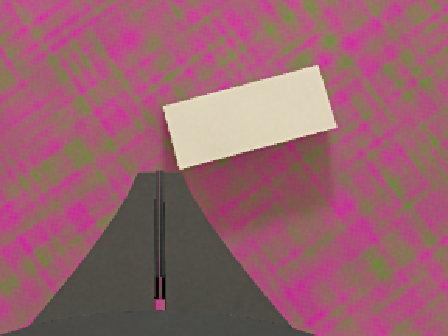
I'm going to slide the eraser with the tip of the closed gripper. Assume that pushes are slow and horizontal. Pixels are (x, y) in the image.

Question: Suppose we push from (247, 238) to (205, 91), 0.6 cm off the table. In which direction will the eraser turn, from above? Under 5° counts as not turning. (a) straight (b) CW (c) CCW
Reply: b

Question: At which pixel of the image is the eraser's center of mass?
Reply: (247, 117)

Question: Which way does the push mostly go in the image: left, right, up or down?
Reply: up
